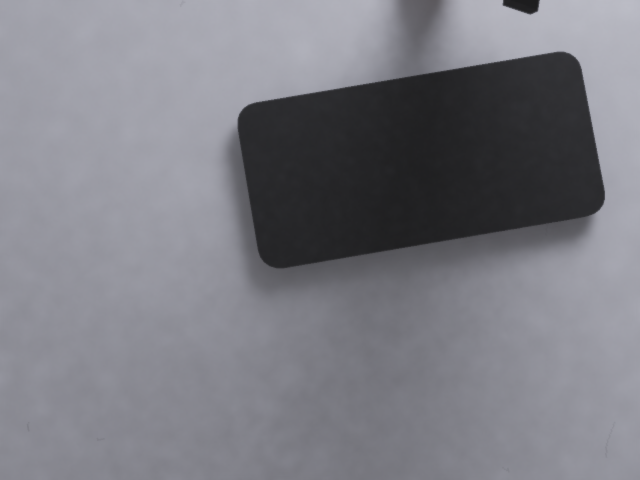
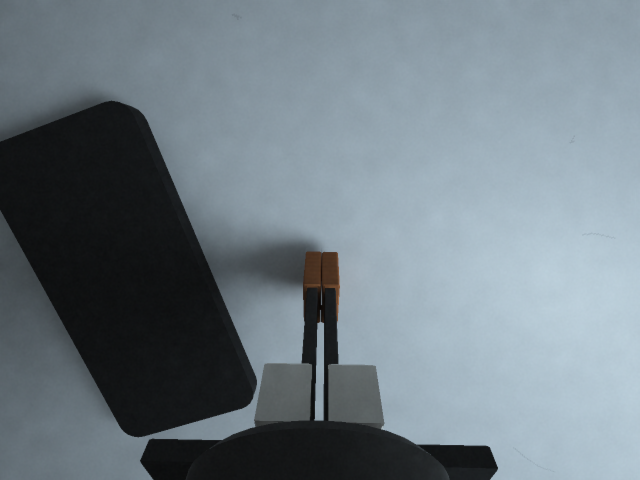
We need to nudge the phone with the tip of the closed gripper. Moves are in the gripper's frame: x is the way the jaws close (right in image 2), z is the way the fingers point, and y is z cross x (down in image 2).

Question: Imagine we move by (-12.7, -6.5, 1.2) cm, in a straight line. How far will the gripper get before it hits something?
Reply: About 6.6 cm

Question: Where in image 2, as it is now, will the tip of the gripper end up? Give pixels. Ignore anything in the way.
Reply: (20, 126)

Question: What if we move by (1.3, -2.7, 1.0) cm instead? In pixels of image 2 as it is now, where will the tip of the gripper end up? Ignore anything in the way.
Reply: (349, 212)

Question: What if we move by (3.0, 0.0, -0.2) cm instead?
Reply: (382, 274)
